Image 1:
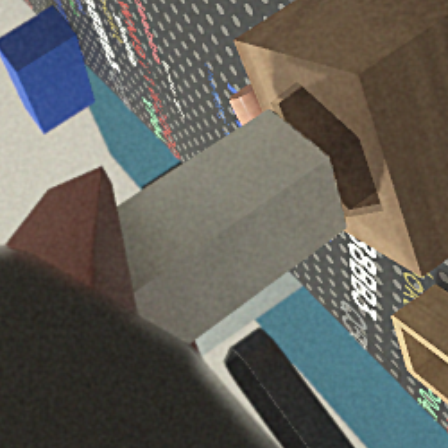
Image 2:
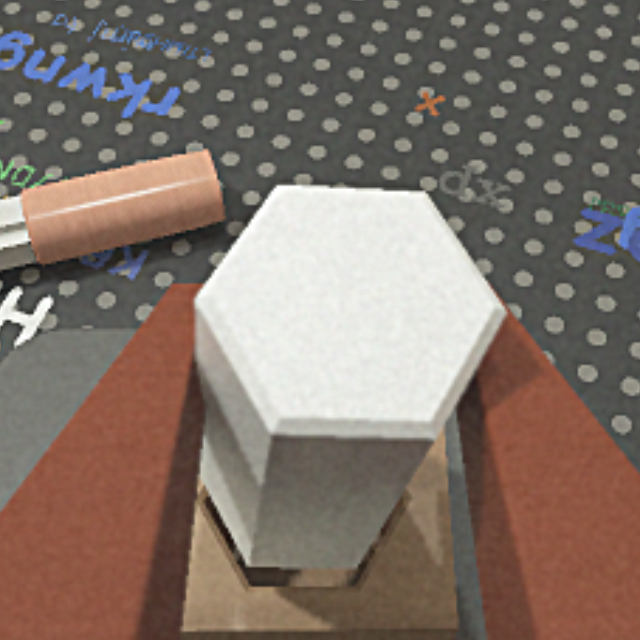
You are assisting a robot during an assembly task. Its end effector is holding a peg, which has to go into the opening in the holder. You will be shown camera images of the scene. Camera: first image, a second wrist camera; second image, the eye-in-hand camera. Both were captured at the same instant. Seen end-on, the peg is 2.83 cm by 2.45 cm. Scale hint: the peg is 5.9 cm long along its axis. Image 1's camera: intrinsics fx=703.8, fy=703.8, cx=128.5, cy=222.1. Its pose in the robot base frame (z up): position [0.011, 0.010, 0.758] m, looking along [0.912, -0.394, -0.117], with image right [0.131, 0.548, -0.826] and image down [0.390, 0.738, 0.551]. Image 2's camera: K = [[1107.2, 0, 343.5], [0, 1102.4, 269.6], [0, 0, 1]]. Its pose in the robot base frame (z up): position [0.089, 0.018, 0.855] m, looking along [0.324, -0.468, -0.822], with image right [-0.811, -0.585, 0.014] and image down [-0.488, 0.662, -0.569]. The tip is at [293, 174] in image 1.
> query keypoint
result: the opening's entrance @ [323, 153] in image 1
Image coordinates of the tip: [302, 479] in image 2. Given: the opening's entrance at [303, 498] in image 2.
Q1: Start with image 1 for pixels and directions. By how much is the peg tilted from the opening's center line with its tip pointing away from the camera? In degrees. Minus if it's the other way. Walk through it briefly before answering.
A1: If it were straight, the peg would be seen about 70° from end-on
It's seen about 60° from end-on
Its tail end leans 70 - 60 = 10° toward the camera, so its tip points away from the camera
Answer: 10
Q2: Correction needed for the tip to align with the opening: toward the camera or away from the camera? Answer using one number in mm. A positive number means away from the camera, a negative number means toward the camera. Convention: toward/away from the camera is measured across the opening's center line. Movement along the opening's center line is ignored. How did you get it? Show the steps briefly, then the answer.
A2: Image 1: tip at [293, 174], opening at [323, 153]
Image 2: tip at [302, 479], opening at [303, 498]
Let g be the gap along the axis, d the offset away from image 1's camera, and s the offset downward in image 1
s ≈ 0.1 mm
In image 1 it looks 6.4 mm out along the axis: 0.92 g + 0.38 d = 6.4
In image 2 it looks 2.6 mm out along the axis: 0.39 g + 0.78 d - 0.48 s = 2.6
Solving: g = 7.0 mm, d = -0.1 mm
Answer: 0.1
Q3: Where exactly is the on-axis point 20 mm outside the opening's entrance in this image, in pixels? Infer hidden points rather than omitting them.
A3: [235, 213]
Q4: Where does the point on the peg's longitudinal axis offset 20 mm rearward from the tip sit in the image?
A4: [209, 232]
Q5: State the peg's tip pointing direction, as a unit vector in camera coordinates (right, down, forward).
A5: [0.80, -0.52, 0.29]
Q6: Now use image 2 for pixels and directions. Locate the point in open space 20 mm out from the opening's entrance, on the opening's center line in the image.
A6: [301, 435]
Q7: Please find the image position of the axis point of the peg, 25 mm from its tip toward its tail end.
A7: [319, 421]
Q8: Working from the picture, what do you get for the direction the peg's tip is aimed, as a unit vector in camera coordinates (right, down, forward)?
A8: [-0.11, 0.44, 0.89]
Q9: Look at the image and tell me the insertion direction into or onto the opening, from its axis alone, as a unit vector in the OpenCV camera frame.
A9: [-0.01, 0.57, 0.82]
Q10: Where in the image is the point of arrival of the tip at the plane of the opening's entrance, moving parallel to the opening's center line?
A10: [303, 499]
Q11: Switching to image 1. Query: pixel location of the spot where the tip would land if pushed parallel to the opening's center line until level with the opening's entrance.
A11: [323, 153]
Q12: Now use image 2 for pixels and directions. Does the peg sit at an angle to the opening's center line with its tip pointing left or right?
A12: left
